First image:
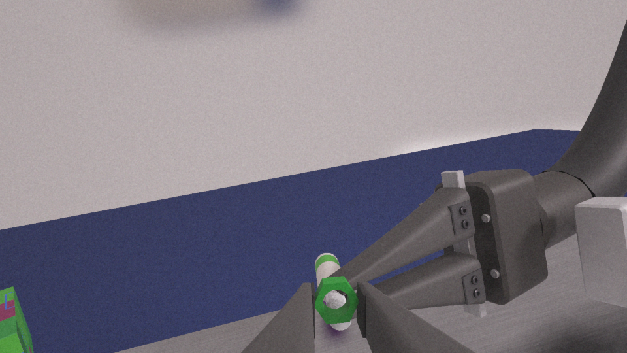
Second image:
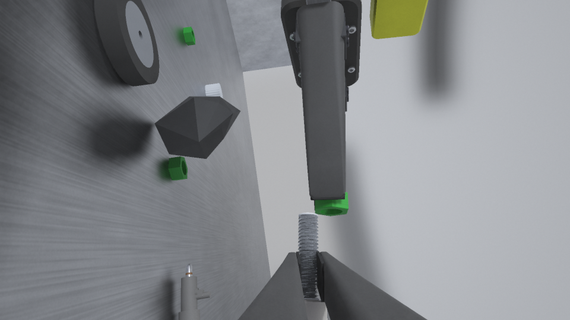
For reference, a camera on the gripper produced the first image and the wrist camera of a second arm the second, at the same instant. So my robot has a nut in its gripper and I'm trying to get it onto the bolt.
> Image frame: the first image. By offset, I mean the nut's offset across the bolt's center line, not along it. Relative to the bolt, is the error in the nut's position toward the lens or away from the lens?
Toward the lens

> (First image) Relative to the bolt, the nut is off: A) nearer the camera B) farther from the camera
A

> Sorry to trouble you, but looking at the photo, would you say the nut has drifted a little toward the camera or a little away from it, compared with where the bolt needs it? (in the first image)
toward
